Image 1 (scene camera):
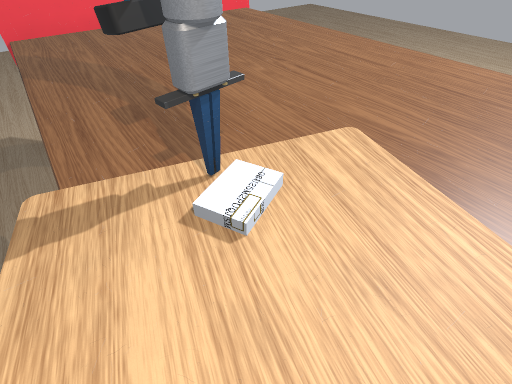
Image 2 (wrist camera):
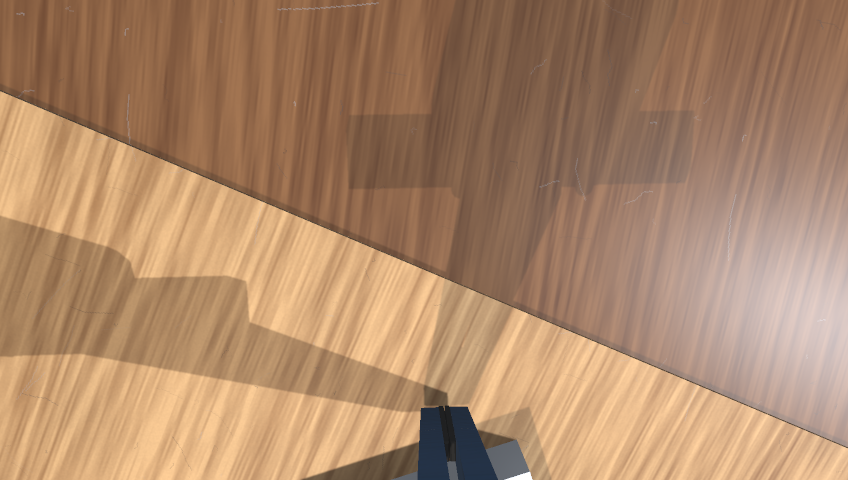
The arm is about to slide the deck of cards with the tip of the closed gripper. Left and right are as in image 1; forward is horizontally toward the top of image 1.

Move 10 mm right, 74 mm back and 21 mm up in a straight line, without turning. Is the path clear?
No.
